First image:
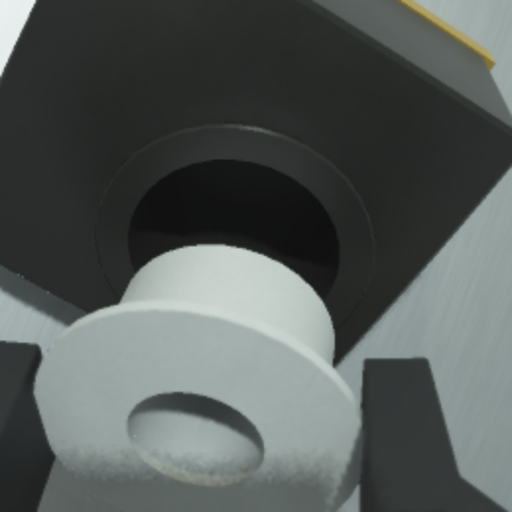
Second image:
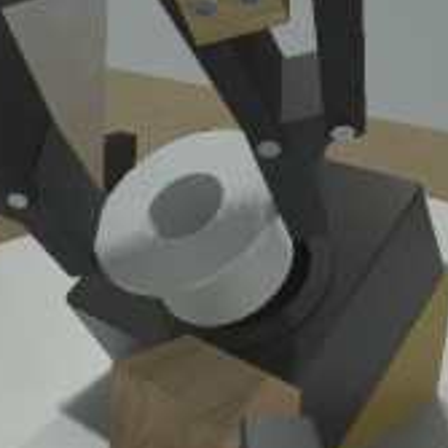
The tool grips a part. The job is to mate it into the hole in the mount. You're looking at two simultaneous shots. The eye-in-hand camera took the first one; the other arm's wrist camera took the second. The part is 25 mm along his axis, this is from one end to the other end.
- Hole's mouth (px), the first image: [232, 254]
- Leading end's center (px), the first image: [225, 335]
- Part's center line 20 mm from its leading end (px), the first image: [201, 419]
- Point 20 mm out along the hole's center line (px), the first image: [218, 326]
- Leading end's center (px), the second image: [225, 264]
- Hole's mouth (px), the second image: [243, 269]
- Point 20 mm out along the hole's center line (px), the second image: [219, 224]
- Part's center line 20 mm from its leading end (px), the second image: [192, 217]
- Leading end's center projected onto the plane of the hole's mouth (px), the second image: [241, 293]
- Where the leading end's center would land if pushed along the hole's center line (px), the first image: [233, 289]
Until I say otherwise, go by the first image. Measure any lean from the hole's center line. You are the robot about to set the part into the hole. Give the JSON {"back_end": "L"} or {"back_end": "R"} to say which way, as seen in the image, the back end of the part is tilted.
{"back_end": "L"}
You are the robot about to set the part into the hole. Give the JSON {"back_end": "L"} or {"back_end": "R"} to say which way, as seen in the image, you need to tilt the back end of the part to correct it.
{"back_end": "R"}
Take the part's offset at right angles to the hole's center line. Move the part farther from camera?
No
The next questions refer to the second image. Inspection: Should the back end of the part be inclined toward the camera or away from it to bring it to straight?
The back end should be inclined 2° toward the camera.
